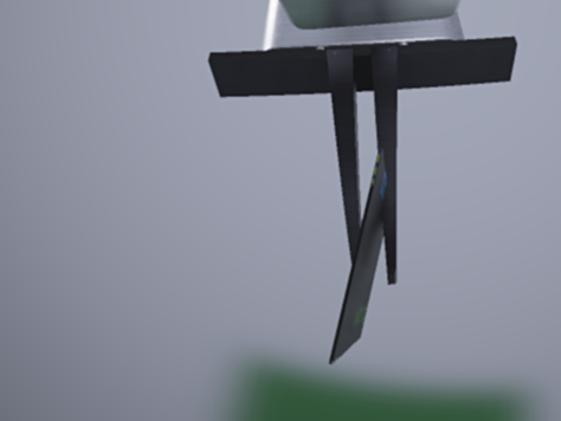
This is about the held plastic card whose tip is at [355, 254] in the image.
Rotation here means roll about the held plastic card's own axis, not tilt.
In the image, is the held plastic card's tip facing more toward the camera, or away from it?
Toward

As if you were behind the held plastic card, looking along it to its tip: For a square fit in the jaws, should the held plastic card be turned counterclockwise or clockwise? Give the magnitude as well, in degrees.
Clockwise, 16 degrees
